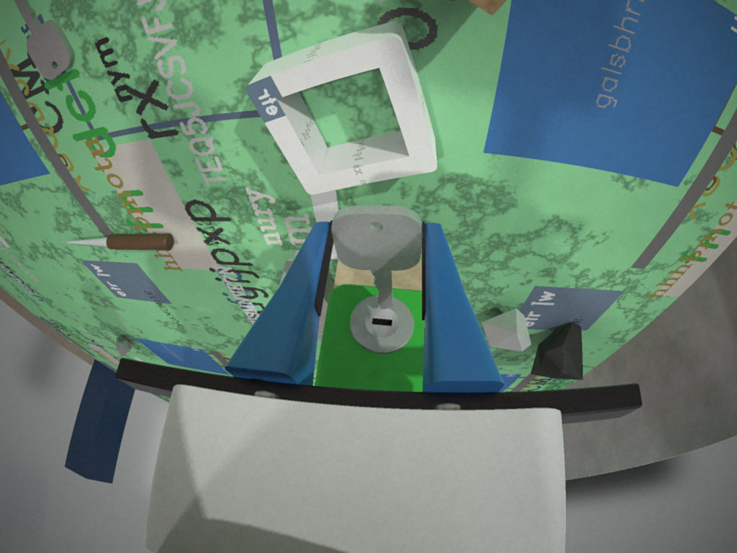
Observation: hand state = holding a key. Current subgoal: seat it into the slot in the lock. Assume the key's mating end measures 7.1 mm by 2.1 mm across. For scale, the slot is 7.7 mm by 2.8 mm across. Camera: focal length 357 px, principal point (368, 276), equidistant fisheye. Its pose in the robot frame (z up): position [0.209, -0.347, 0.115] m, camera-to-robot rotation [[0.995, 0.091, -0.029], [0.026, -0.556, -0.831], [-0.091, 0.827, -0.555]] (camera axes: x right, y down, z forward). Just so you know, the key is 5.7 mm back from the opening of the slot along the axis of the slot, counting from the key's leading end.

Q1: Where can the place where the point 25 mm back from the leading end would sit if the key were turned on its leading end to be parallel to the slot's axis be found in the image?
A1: (388, 268)
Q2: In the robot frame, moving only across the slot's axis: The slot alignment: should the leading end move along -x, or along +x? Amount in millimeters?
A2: 0.1 mm +x
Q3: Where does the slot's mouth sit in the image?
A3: (382, 322)
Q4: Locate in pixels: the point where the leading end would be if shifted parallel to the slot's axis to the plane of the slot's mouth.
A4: (382, 313)
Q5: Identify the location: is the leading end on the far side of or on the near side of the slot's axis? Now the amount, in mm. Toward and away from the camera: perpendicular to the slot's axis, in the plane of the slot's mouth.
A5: 3.6 mm to the far side
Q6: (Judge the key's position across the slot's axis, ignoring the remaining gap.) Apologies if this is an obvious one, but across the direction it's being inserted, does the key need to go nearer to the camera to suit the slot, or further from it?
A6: nearer
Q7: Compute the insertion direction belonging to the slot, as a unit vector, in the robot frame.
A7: [0.00, -1.00, 0.00]
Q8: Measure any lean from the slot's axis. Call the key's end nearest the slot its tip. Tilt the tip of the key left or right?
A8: Left
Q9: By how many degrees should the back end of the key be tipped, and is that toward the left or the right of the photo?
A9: 6°, toward the right.
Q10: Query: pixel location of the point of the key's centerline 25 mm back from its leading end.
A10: (380, 267)
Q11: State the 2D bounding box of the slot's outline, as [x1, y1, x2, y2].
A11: [371, 318, 392, 326]
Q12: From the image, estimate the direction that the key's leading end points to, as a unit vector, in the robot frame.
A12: [0.10, -0.99, 0.00]
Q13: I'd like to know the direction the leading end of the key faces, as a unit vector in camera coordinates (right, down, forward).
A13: [0.08, 0.57, 0.82]
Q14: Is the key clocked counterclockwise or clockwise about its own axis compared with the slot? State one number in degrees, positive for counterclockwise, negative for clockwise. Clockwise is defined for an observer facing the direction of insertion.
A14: 1
